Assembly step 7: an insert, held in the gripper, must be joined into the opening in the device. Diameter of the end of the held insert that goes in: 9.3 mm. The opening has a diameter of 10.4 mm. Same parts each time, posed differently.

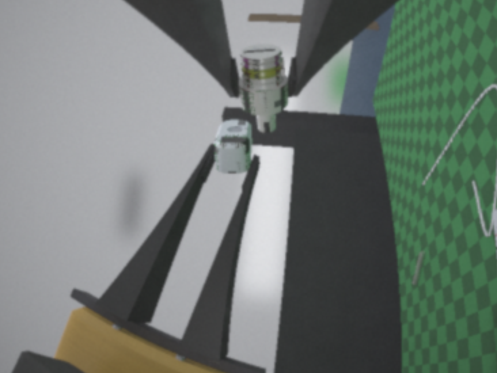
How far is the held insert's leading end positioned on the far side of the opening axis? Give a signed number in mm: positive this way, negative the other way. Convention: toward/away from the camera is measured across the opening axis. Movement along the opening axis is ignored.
-27.7

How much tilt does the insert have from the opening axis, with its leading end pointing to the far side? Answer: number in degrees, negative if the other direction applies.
13

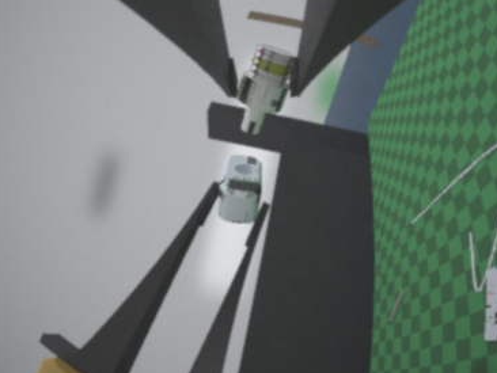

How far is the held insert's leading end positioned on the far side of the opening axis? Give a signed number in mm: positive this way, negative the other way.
3.8

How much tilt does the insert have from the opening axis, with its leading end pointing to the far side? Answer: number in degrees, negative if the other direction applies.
0

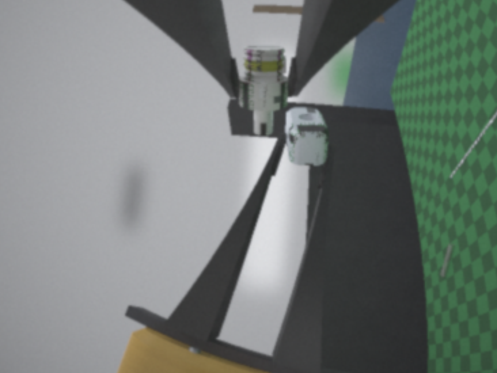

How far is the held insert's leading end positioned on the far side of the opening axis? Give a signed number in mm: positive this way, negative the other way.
-21.4

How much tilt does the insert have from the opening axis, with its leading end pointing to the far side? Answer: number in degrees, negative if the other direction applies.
-1

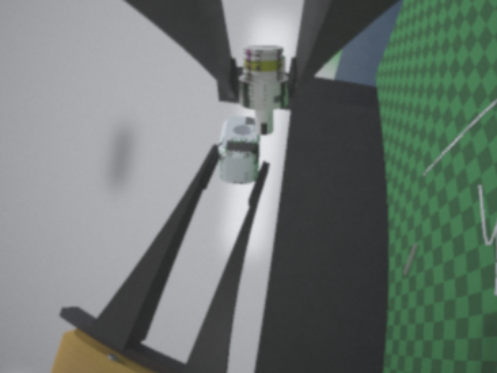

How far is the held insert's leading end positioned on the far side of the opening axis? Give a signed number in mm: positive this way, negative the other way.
-7.3

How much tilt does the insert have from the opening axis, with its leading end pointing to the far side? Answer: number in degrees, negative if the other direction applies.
-8

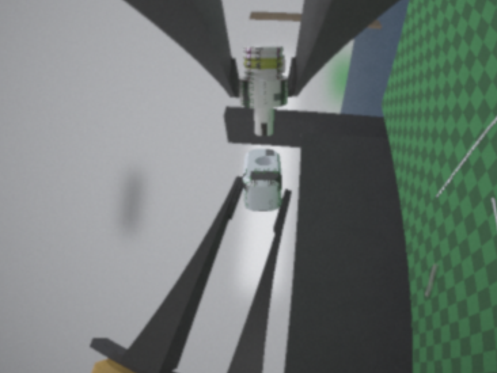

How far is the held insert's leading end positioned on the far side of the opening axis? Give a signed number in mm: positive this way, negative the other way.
-10.4

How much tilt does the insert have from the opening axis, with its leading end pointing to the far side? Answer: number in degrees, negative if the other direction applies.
-6

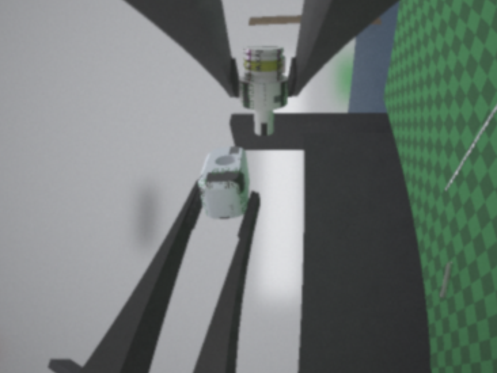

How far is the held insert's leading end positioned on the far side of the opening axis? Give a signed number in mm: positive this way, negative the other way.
9.1

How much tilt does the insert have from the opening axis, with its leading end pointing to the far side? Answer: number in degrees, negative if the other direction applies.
1

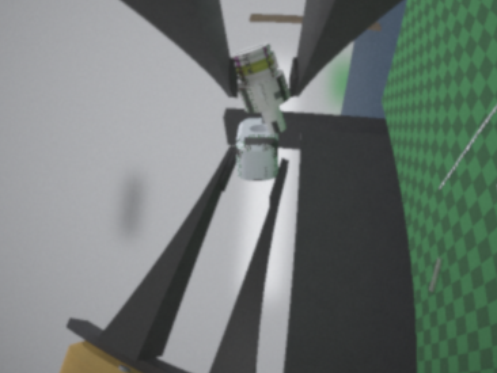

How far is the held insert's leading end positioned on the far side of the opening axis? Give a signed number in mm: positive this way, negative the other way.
-7.2

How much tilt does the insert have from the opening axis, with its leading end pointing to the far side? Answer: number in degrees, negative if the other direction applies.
1

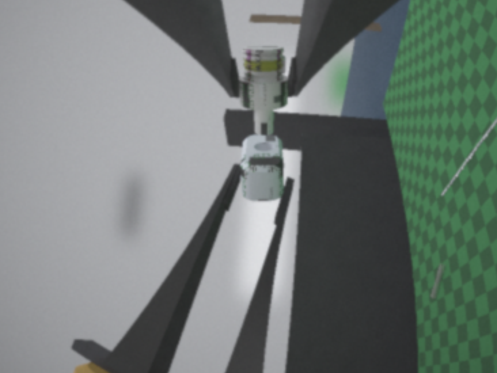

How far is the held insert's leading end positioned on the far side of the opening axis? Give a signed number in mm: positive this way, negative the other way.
0.0

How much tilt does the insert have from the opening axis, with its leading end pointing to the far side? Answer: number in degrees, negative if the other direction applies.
0
